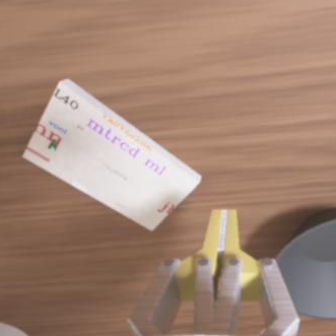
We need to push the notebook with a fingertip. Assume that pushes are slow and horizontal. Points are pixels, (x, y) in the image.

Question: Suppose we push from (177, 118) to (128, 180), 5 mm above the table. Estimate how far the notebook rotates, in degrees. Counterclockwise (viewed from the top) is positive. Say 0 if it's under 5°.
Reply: -31
